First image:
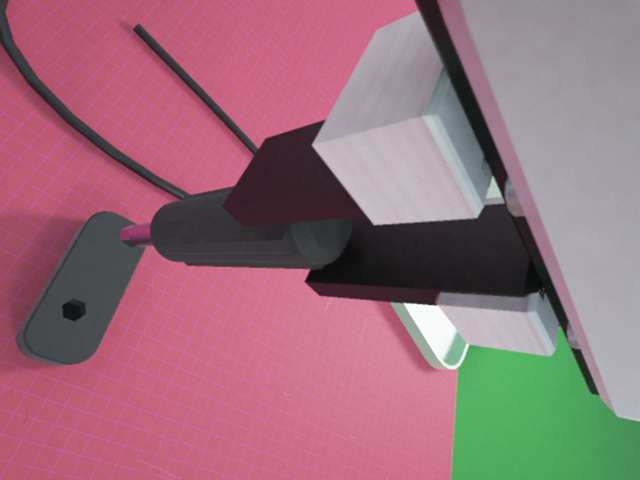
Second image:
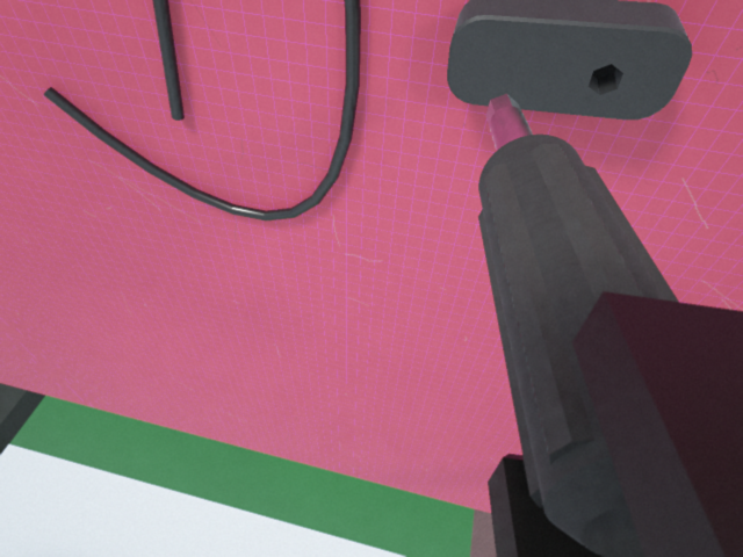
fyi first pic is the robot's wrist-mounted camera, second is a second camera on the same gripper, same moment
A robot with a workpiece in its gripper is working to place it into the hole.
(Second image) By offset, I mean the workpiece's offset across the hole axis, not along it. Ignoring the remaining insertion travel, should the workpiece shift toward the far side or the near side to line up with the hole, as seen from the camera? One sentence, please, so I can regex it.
It should shift toward the far side.

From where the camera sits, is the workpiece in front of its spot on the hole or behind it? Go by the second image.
in front

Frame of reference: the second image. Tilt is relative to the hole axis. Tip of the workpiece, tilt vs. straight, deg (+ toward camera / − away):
-6.1°

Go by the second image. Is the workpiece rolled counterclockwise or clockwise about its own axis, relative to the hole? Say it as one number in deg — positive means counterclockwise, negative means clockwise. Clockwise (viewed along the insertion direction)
-6.8

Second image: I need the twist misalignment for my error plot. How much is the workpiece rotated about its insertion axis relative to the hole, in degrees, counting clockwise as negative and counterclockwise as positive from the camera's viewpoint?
-6.8°

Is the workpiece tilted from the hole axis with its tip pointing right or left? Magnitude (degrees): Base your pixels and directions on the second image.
11.7° left

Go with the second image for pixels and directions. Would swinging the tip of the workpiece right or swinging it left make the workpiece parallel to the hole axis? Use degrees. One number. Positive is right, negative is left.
11.7
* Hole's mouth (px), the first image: [74, 309]
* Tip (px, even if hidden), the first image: [129, 236]
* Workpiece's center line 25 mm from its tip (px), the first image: [157, 233]
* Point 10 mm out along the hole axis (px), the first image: [80, 306]
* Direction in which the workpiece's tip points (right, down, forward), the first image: [-0.74, 0.03, 0.68]
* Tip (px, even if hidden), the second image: [501, 109]
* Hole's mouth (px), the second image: [605, 79]
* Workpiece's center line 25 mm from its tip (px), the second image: [516, 147]
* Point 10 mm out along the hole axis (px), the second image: [608, 96]
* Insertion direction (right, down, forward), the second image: [0.23, -0.74, 0.63]
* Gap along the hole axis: 26.6 mm
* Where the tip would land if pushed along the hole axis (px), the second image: [506, 66]
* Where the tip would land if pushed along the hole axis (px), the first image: [110, 250]

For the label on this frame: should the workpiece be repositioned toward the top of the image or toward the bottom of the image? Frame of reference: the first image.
Bottom

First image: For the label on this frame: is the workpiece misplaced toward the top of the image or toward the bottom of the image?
Top
